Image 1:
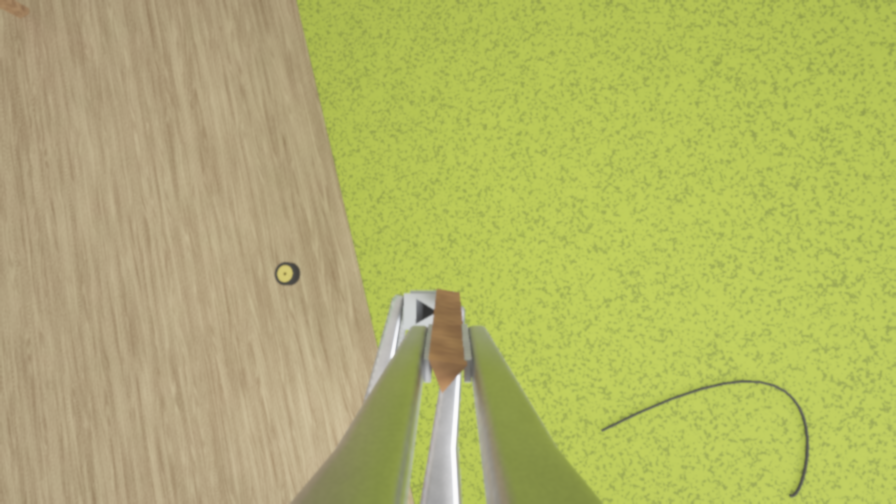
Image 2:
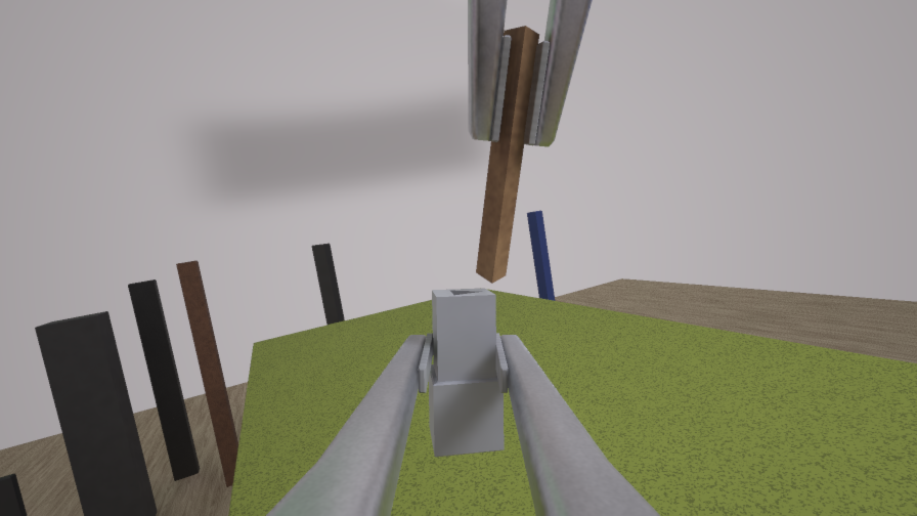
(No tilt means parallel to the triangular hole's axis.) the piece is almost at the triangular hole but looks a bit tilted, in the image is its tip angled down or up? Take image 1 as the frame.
its tip is angled up.
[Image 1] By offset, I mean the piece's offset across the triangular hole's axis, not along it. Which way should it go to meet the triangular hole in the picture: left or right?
Left
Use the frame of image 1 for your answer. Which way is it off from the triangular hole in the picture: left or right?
Right
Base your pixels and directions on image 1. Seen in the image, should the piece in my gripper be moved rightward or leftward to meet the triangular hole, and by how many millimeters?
Leftward, 10 mm
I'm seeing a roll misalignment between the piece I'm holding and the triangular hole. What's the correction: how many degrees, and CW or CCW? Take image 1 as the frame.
20° CW
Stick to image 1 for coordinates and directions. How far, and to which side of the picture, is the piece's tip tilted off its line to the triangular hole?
4° to the left
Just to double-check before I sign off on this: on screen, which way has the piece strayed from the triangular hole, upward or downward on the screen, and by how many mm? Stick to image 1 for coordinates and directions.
Upward, 6 mm
